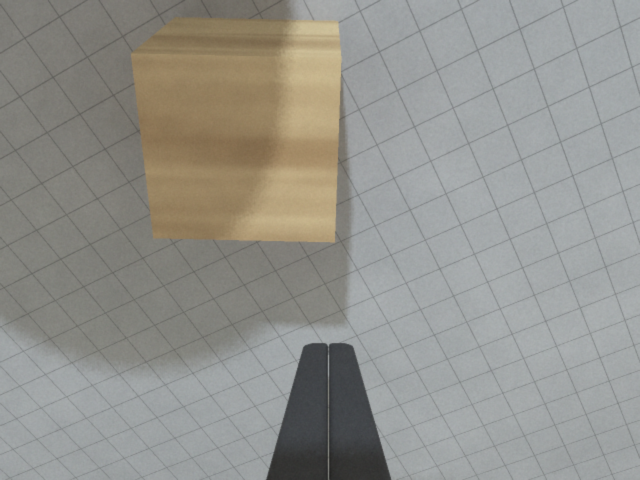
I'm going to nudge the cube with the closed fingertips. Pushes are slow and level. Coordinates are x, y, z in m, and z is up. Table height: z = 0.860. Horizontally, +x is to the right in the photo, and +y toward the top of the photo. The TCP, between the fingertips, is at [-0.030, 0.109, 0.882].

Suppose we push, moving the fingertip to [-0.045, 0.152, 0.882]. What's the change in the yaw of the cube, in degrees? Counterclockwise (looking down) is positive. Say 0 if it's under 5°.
0

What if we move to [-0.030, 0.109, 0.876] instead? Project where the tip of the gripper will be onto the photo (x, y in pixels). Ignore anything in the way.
[328, 334]

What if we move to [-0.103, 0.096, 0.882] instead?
[28, 390]

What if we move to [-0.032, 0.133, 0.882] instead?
[322, 261]
